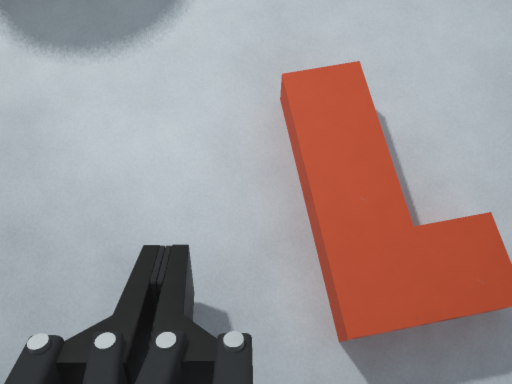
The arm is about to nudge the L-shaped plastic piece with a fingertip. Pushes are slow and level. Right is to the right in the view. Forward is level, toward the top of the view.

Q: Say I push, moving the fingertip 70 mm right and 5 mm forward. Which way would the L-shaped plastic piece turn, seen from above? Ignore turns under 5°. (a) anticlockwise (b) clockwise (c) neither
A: a
